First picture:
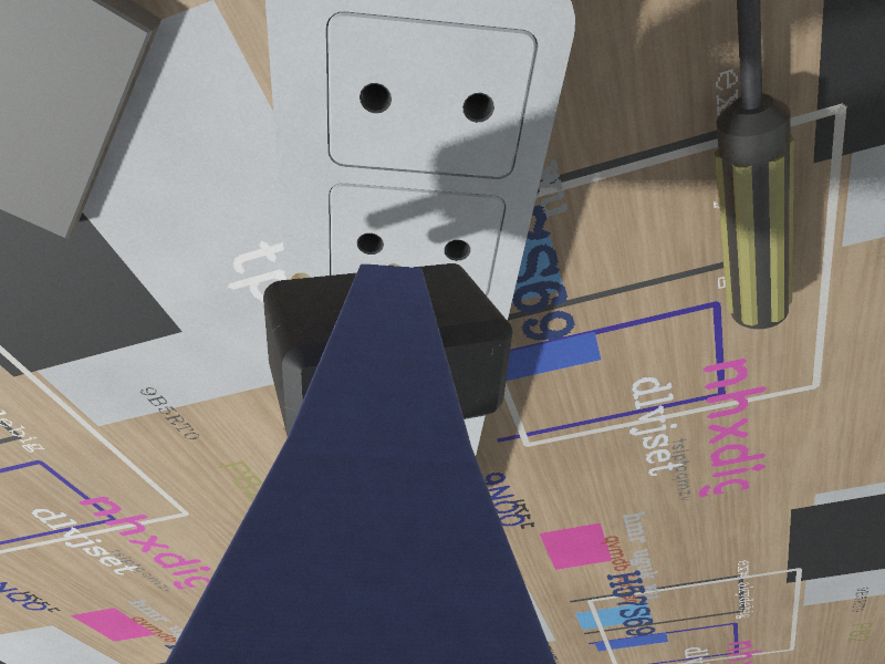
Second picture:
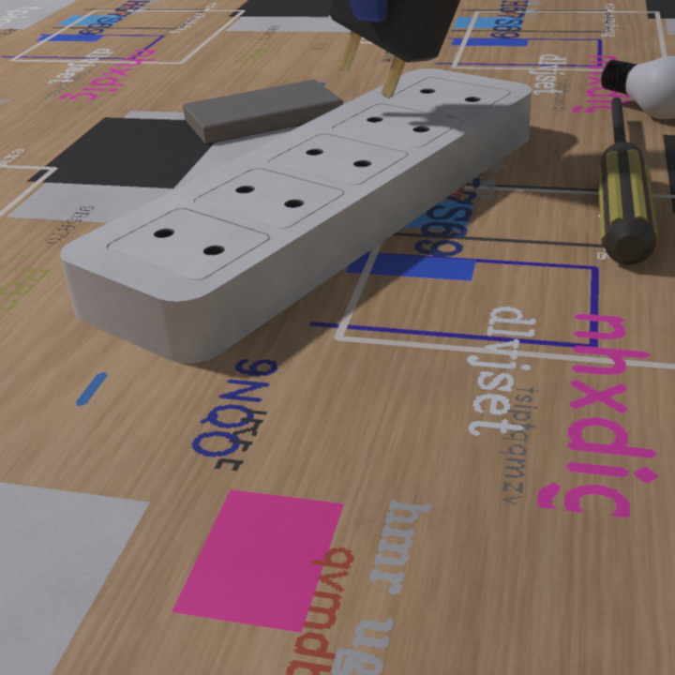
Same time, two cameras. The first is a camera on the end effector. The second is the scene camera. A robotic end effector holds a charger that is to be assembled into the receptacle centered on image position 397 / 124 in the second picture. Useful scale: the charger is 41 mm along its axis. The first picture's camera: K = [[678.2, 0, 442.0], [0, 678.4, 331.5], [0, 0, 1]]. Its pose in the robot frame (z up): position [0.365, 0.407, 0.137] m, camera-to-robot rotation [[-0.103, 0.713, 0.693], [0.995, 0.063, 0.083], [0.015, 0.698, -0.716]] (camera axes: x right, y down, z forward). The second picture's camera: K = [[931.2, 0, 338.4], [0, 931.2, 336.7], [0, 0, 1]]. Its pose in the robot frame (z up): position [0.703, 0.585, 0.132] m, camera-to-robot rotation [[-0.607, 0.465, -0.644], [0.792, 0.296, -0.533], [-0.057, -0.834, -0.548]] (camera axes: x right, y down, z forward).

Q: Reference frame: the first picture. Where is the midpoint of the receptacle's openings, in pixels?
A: (414, 247)

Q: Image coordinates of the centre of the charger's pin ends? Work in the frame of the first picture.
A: (347, 276)

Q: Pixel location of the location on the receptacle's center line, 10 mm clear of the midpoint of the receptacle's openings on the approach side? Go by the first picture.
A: (413, 276)

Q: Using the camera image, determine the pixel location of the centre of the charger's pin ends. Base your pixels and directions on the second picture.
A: (364, 82)

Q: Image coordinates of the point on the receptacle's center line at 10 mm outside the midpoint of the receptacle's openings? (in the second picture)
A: (397, 95)

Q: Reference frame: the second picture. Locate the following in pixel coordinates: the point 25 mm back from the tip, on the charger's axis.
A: (390, 11)

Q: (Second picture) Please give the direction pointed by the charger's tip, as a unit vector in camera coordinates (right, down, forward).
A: [-0.33, 0.79, 0.52]

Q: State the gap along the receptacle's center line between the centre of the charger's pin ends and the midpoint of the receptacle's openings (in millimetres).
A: 12.0 mm

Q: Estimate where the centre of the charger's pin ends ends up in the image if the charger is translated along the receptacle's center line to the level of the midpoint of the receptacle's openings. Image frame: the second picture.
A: (366, 117)

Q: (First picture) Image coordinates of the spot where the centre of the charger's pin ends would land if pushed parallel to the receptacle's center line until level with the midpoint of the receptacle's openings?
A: (351, 240)

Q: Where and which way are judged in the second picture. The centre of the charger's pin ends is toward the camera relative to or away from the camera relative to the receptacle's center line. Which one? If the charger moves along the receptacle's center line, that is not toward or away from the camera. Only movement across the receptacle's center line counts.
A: away

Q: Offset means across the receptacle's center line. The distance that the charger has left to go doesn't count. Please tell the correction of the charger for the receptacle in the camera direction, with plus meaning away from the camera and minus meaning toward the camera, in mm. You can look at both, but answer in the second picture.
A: -8.3 mm

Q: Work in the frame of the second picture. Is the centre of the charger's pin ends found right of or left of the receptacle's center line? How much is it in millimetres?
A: left, 10.6 mm

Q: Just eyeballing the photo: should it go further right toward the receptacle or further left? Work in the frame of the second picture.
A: It should go further right.

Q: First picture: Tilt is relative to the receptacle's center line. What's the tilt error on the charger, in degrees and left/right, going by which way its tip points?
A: 17° left

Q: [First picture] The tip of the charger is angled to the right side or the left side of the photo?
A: It is angled to the left side.
